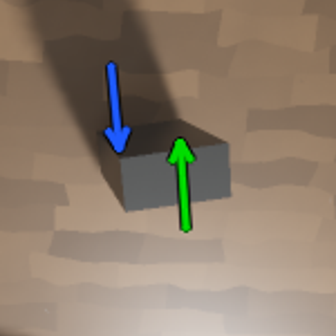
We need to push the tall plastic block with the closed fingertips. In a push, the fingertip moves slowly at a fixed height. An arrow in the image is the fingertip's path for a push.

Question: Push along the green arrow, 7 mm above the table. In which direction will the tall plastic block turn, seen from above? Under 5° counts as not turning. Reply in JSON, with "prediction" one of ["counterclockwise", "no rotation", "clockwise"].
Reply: {"prediction": "counterclockwise"}
